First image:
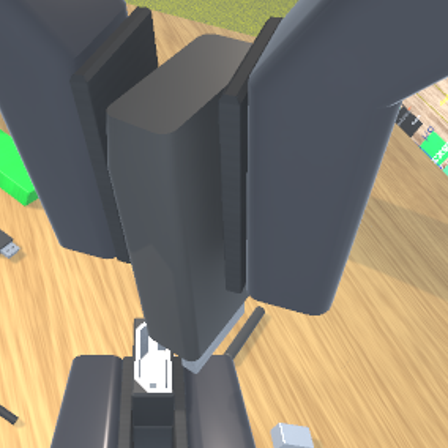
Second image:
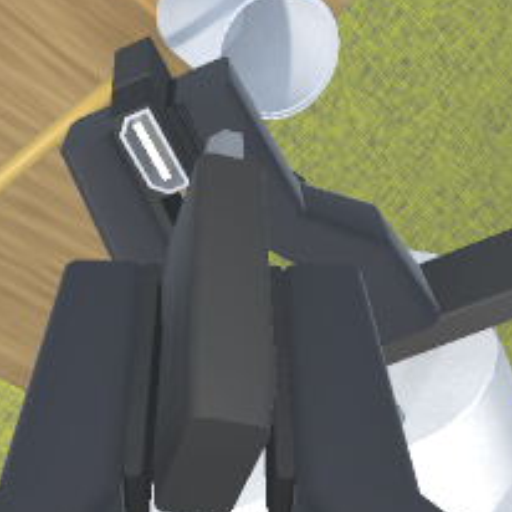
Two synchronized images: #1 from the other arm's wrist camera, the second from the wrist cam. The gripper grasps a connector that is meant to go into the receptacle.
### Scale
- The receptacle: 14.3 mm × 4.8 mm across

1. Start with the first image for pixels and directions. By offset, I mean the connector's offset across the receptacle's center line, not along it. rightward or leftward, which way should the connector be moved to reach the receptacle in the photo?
leftward

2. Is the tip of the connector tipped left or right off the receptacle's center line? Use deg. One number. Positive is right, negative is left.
7

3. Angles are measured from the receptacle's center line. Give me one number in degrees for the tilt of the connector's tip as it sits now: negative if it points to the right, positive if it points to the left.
-7°

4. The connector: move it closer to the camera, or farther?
Farther

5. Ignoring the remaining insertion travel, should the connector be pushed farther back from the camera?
Yes.

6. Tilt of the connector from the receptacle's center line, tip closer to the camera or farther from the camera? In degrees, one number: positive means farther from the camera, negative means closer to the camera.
6

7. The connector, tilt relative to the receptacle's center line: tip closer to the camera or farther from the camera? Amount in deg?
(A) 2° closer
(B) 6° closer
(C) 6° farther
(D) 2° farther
C

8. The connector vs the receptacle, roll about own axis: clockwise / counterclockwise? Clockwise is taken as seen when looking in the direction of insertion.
clockwise
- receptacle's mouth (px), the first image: (153, 353)
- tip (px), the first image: (210, 336)
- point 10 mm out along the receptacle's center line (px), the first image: (153, 316)
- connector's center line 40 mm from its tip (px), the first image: (193, 140)
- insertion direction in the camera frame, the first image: [0.00, 0.74, 0.67]
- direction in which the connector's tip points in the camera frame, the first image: [0.12, 0.67, 0.73]
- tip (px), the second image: (215, 165)
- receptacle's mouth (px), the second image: (152, 154)
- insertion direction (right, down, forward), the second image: [-0.07, -0.44, 0.90]
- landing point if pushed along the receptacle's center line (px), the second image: (212, 140)
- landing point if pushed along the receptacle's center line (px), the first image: (207, 361)

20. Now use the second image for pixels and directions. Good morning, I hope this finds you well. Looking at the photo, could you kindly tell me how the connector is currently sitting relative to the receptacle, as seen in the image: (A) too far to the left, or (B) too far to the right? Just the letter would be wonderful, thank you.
B

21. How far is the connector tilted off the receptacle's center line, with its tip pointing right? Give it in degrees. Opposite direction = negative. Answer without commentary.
5
